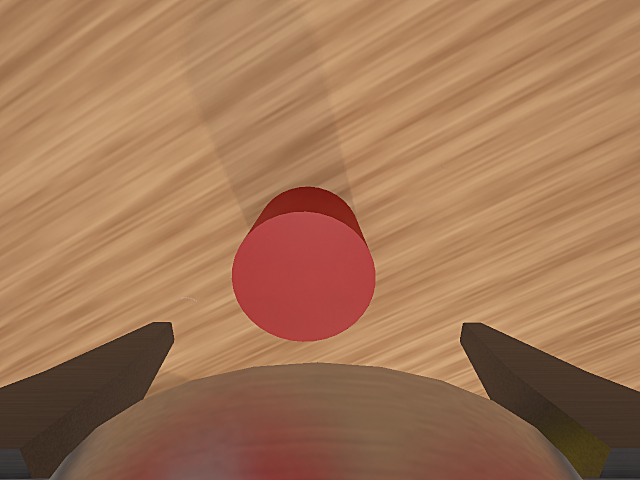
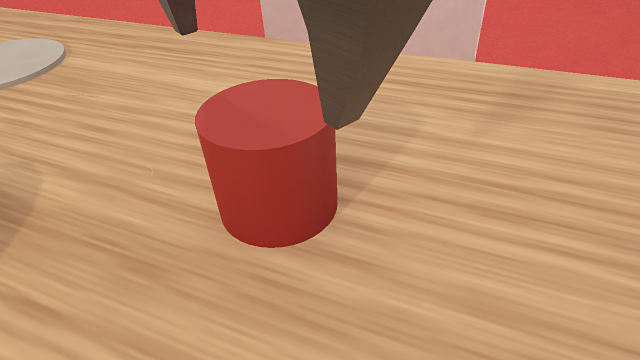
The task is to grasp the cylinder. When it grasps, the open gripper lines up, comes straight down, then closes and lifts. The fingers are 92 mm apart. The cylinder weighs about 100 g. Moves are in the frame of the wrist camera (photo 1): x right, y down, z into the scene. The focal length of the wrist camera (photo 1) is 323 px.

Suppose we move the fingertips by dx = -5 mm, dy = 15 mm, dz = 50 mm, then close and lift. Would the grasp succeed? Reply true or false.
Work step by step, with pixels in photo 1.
Open fingertips: (210, 332) and (404, 332)
Their height above the table: 28 mm
Way in: clear.
Between the pads: nothing. They close 7 mm to the side of it.
Answer: false
